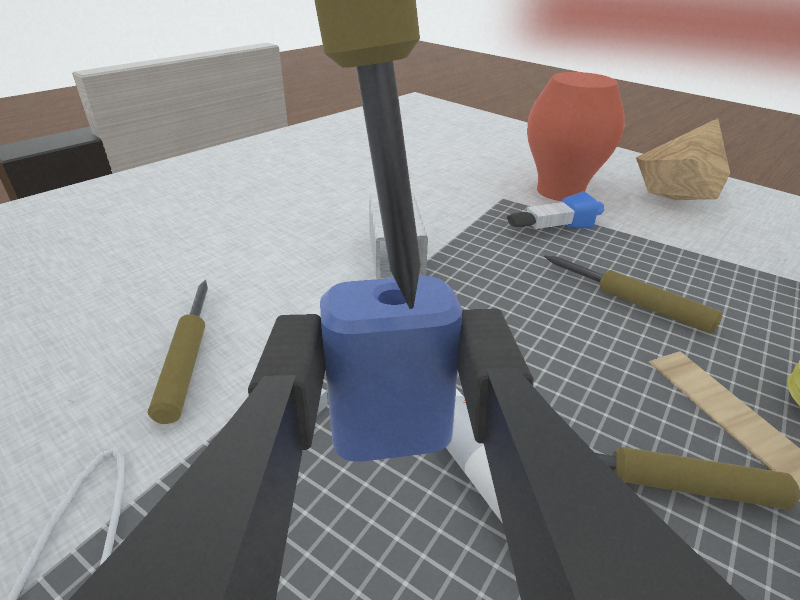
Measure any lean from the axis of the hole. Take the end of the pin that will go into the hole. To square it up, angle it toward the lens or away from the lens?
Away from the lens
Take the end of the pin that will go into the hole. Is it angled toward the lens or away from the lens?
Toward the lens
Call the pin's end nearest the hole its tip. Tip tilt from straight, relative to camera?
4° toward the camera.
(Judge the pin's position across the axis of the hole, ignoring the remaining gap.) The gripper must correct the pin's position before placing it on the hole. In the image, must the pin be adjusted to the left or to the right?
To the left
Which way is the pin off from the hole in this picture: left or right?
right
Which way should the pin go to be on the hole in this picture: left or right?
left
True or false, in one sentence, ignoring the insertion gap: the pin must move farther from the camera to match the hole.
True, it must move farther from the camera.
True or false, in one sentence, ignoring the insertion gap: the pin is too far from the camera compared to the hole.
False, it is not too far from the camera.
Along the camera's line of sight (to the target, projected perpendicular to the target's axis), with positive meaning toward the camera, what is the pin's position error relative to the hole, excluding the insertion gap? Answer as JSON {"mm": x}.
{"mm": 24.6}
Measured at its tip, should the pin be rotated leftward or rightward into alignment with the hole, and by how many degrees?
Leftward, 8°
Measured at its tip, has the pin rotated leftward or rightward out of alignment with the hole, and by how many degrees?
Rightward, 8°
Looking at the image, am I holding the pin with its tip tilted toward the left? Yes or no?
No
